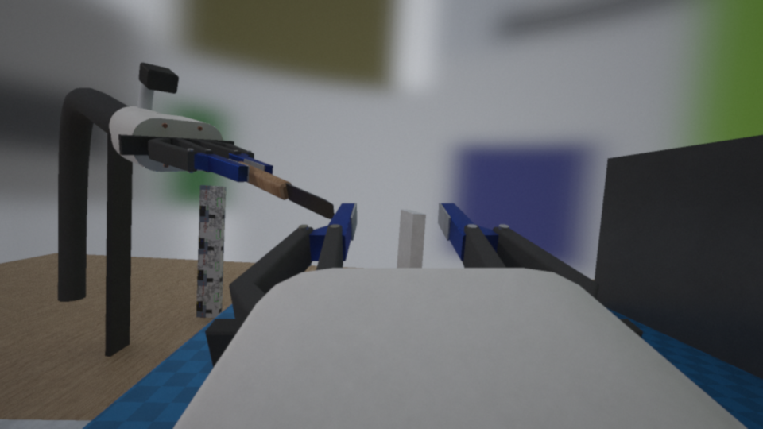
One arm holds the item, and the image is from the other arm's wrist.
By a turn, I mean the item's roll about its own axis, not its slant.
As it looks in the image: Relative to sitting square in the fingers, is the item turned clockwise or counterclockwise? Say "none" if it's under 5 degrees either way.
counterclockwise
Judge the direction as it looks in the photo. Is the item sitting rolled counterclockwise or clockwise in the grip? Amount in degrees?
counterclockwise, 18 degrees
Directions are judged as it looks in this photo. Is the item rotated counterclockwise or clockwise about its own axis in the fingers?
counterclockwise
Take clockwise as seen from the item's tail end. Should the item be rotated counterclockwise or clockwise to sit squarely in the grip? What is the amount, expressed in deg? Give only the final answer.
counterclockwise, 18 degrees
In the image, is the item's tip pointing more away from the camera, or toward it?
toward
